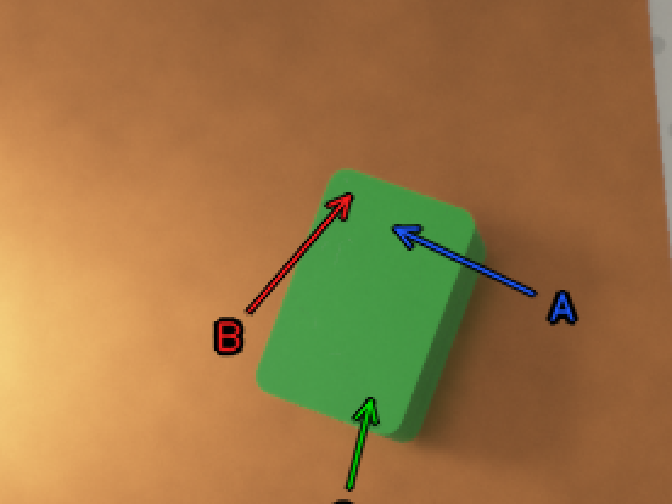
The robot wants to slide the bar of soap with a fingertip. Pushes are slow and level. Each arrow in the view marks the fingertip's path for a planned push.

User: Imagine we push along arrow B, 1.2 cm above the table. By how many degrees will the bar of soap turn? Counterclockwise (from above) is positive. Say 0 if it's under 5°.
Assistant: -11
